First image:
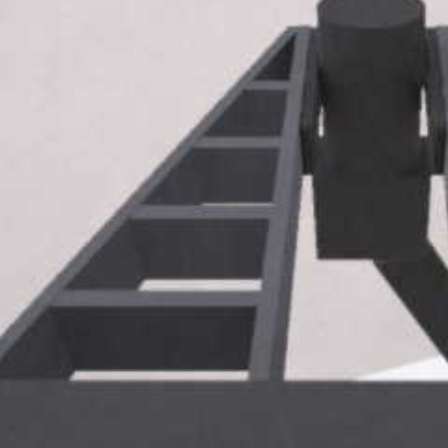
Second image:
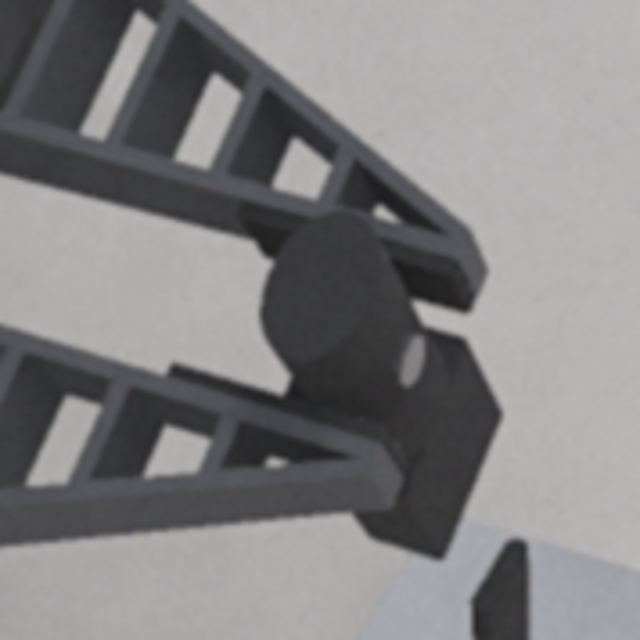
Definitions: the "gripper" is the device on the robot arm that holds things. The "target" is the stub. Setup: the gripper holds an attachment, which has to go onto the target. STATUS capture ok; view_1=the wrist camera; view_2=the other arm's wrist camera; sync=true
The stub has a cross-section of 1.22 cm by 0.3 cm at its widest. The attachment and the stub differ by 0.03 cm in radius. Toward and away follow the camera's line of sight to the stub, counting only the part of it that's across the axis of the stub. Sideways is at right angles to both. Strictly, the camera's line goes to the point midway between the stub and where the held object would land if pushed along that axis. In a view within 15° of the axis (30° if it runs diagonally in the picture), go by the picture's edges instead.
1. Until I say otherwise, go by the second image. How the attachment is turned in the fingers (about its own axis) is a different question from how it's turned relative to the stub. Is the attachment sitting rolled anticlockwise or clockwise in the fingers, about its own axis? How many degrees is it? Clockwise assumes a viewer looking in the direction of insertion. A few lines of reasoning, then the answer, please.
Across its bottom, its midline runs from [405, 551] to [467, 400]
Square in the fingers, that would run from [405, 551] to [467, 400]
So it's rolled about 0°
=> 0°

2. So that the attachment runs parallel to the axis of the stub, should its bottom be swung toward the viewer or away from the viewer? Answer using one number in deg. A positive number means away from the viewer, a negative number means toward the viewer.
-23

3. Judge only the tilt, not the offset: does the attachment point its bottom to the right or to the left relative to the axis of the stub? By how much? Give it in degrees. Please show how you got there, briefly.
Bottom at [436, 475]
30 mm back along its center line: [369, 366]
If it were straight, that would be at [422, 263]
The difference has a component of 56.2 px to the left
At about 10.1 px/mm, that's 56.2 / 10.1 = 5.6 mm
Its top leans asin(5.6 / 30) = 11° that way, so its bottom points to the right
=> 11° right

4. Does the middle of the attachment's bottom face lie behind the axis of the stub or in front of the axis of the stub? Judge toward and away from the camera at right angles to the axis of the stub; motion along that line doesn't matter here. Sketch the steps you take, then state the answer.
The second image: bottom at [436, 475], stub at [499, 574]
The first image: bottom at [371, 239], stub at [401, 252]
Let g be the gap along the axis, d the offset away from the second image's camera, and s the offset to the right in the second image
s ≈ -6.5 mm
In the second image it looks 11.2 mm out along the axis: 0.67 g + 0.74 d + 0.01 s = 11.2
In the first image it looks -2.8 mm across the axis (right is positive): -1.0 d - 0.02 s = -2.8
Solving: g = 13.6 mm, d = 2.9 mm
=> Behind
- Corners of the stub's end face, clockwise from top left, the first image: [372, 254], [429, 236], [430, 249], [372, 267]
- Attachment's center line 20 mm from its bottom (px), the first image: [371, 155]
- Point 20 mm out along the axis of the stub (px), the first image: [354, 185]
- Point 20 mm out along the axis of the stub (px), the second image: [495, 449]
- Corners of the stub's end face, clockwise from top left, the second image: [509, 535], [532, 542], [490, 614], [466, 606]
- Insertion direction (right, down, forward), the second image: [0.06, 0.67, 0.74]
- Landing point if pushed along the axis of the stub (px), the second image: [442, 558]
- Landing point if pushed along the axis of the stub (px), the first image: [403, 283]
